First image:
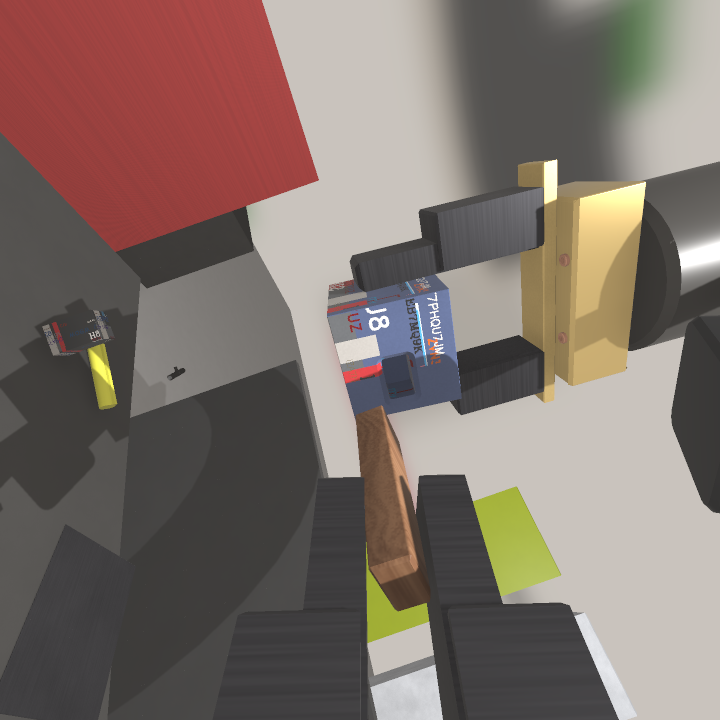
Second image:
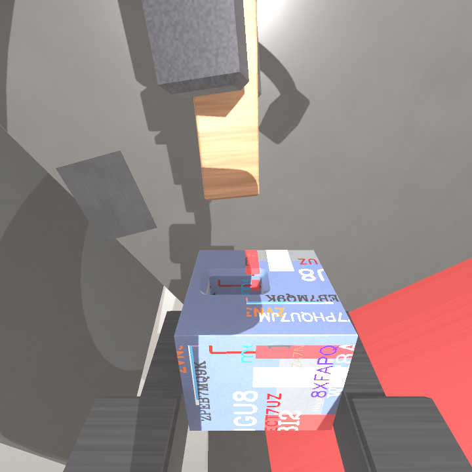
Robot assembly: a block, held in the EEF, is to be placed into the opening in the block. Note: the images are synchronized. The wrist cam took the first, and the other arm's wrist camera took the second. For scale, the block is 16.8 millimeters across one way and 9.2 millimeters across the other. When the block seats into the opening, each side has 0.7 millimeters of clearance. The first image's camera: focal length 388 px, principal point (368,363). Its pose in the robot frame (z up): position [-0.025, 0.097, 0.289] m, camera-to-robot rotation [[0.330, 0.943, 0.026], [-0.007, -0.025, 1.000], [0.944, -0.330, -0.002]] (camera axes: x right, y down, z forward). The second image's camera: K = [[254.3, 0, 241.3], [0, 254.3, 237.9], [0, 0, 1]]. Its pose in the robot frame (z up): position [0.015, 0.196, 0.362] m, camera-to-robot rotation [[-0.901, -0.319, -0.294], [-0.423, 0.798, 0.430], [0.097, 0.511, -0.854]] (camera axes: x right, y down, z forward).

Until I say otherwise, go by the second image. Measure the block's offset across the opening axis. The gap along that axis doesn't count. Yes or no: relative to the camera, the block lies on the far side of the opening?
Yes
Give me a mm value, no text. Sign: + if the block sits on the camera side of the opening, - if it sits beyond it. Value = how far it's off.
-11.2
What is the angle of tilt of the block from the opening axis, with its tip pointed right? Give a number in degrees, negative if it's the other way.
+2.4
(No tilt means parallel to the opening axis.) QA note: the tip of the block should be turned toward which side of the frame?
Left
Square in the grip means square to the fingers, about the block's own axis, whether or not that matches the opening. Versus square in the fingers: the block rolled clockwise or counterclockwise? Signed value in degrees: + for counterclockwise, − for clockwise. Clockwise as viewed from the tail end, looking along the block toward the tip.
+20.5
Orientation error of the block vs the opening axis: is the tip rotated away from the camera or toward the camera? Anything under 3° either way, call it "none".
none
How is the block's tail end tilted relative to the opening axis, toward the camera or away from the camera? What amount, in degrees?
0.2° away
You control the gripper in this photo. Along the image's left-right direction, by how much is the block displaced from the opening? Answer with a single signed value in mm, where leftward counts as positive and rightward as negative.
+0.9 mm
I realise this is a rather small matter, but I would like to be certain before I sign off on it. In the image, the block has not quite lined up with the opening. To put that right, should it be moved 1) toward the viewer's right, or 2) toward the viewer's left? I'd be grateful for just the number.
1
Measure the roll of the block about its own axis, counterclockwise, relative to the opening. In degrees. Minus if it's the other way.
+9.6
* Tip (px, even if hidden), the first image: (377,428)
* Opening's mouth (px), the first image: (399,379)
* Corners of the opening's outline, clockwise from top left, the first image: (381,362), (409,355), (416,396), (390,402)
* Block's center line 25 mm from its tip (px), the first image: (387,486)
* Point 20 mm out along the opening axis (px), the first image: (408,408)
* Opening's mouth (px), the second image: (235,280)
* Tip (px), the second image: (230,194)
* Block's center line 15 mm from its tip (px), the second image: (227,145)
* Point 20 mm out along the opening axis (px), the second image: (234,223)
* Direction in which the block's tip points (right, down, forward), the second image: [0.04, 0.89, 0.45]
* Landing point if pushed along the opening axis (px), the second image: (232,262)
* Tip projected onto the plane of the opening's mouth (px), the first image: (371,388)
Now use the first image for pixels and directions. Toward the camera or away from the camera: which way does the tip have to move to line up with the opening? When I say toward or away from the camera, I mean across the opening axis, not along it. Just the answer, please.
Toward
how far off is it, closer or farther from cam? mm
farther, 1.2 mm
